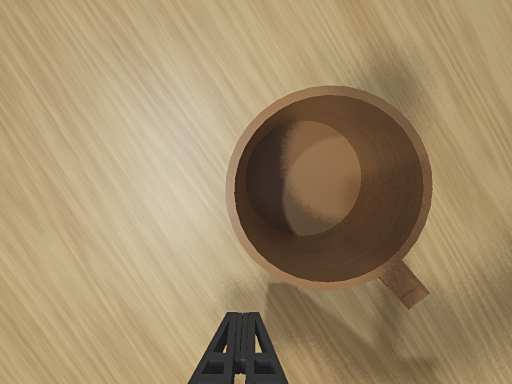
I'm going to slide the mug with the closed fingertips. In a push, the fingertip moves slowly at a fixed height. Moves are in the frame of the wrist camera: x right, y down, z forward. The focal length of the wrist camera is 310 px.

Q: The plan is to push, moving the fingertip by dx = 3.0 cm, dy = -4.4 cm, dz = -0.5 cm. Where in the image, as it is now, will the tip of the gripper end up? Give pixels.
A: [309, 224]

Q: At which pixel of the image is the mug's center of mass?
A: [317, 191]

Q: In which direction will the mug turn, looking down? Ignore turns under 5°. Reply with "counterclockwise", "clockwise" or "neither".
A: neither

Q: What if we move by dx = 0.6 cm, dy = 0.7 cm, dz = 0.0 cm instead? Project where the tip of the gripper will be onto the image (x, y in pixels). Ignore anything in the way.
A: [255, 334]

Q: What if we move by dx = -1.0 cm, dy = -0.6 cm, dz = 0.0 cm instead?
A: [221, 305]
